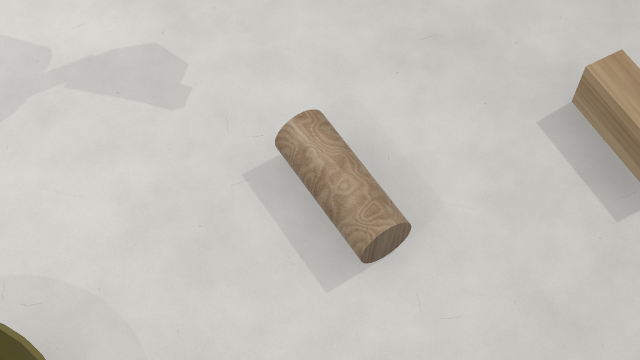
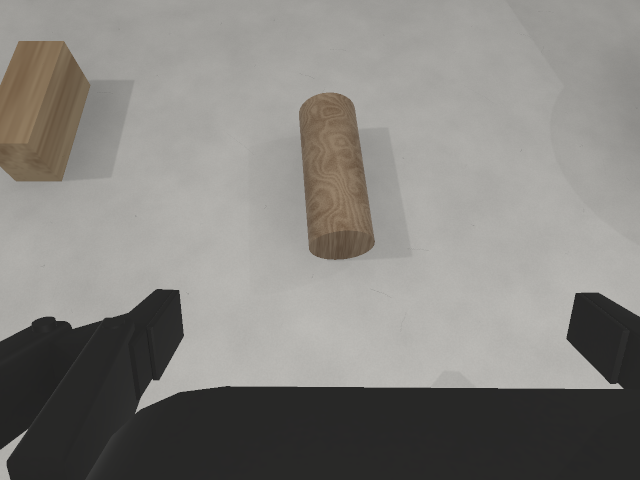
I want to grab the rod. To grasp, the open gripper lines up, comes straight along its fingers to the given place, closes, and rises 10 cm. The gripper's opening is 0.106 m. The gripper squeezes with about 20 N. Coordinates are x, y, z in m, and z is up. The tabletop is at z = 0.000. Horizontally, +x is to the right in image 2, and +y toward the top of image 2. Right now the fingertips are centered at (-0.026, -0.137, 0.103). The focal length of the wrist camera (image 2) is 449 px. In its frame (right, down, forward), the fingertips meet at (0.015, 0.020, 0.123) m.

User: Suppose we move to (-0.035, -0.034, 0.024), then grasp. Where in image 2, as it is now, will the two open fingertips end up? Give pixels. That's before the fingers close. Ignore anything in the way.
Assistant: (232, 171) and (431, 172)

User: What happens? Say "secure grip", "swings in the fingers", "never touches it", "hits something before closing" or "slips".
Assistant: secure grip

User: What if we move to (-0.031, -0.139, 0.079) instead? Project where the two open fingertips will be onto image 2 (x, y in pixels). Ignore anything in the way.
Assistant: (185, 341) and (518, 343)

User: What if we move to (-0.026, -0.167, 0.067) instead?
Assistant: (200, 440) and (536, 443)

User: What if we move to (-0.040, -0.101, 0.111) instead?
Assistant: (142, 186) and (506, 188)

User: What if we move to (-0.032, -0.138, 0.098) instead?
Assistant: (166, 321) and (542, 324)

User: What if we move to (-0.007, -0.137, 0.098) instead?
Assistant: (256, 318) and (631, 320)
